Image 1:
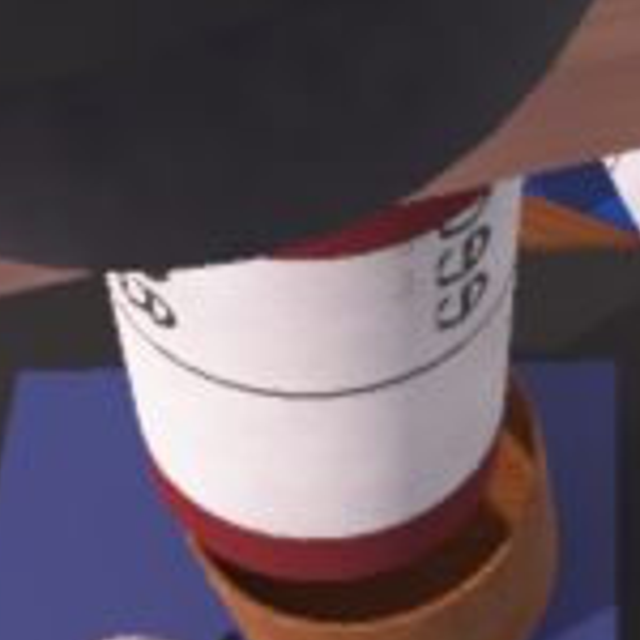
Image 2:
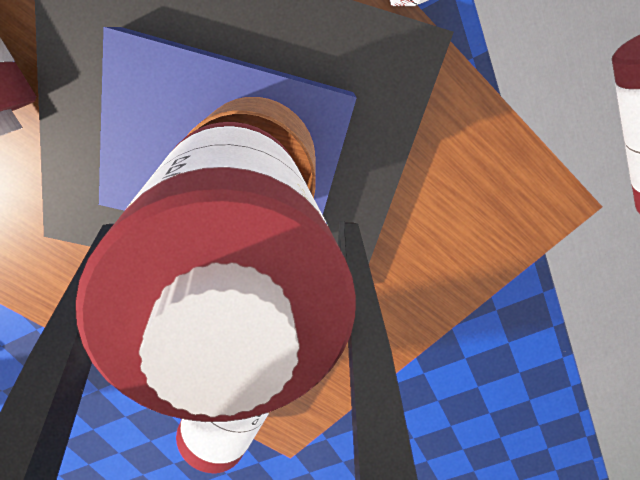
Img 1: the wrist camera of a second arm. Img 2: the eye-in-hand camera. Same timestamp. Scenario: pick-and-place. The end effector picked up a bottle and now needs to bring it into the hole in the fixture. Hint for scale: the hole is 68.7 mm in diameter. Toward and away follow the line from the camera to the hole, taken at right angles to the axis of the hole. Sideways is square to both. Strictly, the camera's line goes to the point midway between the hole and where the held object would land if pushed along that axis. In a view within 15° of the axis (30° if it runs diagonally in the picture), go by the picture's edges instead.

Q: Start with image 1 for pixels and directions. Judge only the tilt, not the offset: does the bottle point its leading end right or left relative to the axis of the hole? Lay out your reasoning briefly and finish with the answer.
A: Leading end at (328, 436)
50 mm back along its center line: (316, 268)
If it were straight, that would be at (272, 291)
The difference has a component of 50.5 px right
At about 6.17 px/mm, that's 50.5 / 6.17 = 8.2 mm
Its tail end leans asin(8.2 / 50) = 9° that way, so its leading end points left
Final answer: Left
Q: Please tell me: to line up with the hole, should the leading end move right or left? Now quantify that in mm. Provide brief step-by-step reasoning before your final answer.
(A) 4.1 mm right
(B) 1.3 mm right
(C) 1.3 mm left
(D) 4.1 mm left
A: Leading end at (328, 436), hole at (360, 460)
Gap along the axis ≈ 11.9 mm
Pushed straight in, it lands at (339, 464)
Its miss has a component of 21.2 px left
Scale that way ≈ 5.19 px/mm
Offset = 21.2 / 5.19 = 4.1 mm
Final answer: A
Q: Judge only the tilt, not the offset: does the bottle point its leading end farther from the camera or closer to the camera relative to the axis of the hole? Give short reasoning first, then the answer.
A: If it were straight, the bottle would be seen about 31° from end-on
It's seen about 34° from end-on
Its tail end leans 34 - 31 = 3° farther from the camera, so its leading end points closer to the camera
Final answer: Closer
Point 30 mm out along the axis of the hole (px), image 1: (332, 384)
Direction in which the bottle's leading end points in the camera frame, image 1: [-0.13, 0.58, 0.80]
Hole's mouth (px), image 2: (245, 183)
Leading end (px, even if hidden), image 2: (233, 190)
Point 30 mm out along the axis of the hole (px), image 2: (235, 205)
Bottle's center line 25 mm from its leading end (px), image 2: (232, 206)
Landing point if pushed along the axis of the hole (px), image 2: (237, 182)
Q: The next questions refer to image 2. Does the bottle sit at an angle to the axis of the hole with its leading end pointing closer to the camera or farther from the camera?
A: Farther
